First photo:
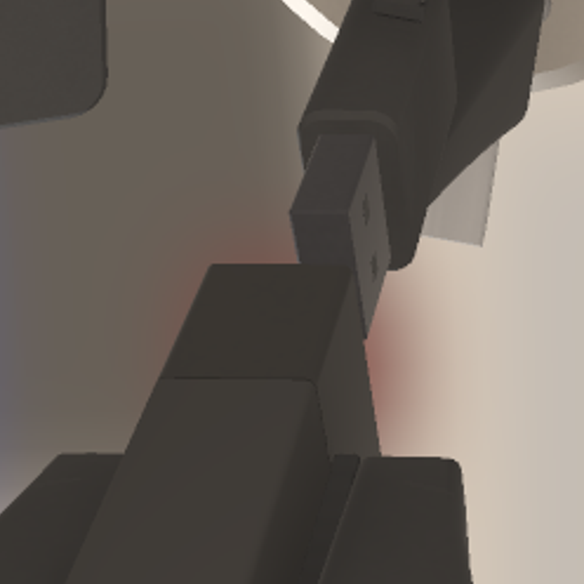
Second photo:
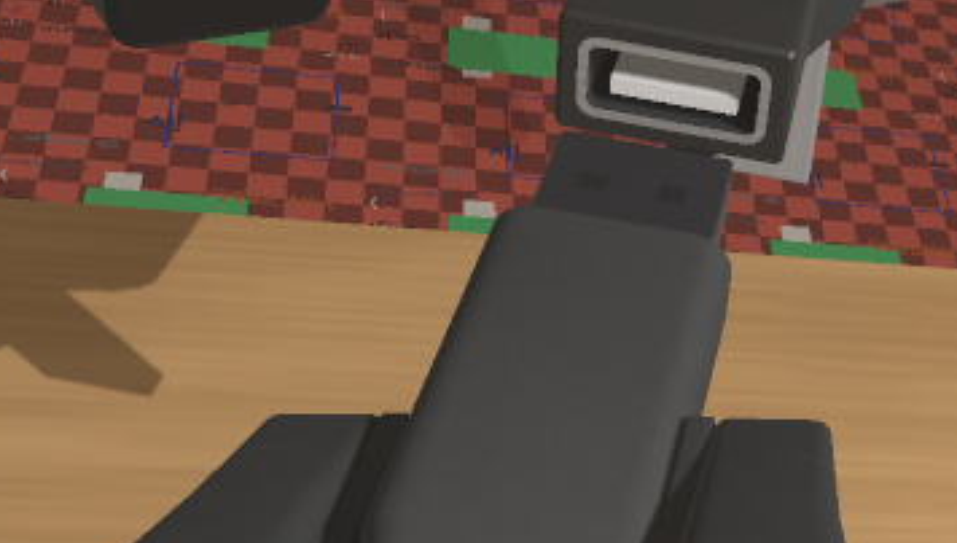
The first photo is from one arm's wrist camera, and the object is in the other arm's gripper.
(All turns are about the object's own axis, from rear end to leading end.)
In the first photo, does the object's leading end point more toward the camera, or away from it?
toward
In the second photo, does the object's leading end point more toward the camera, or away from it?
away
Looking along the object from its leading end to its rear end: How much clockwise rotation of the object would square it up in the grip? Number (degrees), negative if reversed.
+12
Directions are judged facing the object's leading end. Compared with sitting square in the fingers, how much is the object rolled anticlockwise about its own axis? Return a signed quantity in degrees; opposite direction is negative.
+12
